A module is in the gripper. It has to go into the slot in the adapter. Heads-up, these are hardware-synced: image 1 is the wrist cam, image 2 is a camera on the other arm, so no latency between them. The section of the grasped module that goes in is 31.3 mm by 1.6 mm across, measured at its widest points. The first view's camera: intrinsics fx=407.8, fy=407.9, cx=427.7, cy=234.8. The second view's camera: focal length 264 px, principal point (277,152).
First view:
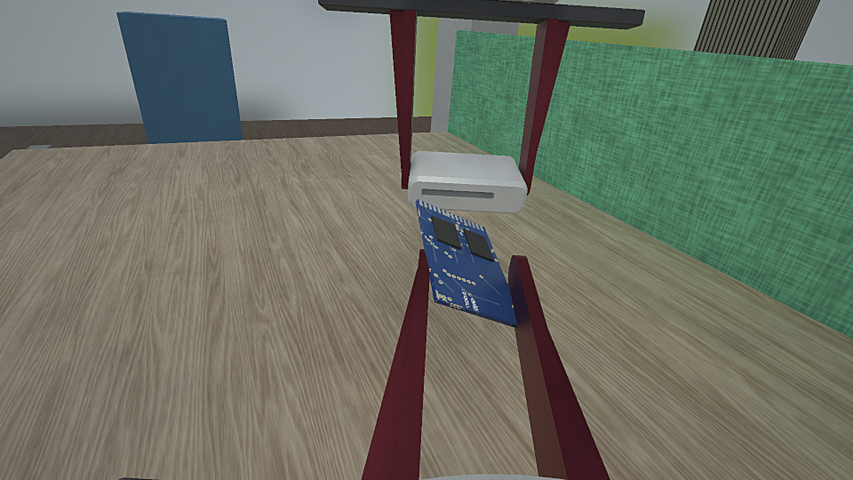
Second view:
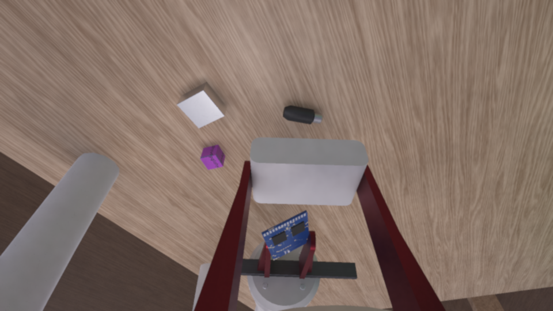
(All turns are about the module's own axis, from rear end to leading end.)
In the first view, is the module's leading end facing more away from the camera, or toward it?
Away

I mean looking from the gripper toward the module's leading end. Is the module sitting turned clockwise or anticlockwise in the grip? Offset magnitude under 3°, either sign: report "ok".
Clockwise

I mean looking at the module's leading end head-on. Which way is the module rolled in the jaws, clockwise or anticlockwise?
Anticlockwise

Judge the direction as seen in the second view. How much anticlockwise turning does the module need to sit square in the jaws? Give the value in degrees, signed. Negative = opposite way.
-27

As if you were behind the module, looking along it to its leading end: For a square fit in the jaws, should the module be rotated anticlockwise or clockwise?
Anticlockwise
